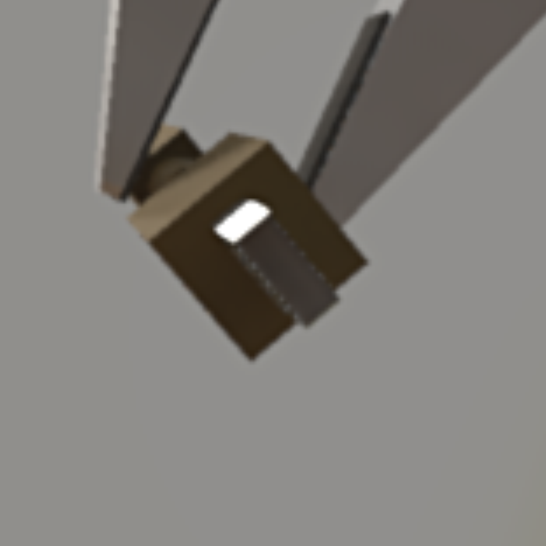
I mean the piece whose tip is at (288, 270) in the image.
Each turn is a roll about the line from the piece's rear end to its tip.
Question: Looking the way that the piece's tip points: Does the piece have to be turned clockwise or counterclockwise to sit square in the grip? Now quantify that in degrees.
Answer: Clockwise, 25.2°
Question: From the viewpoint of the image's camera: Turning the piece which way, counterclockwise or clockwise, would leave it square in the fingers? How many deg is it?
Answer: Counterclockwise, 25.2°
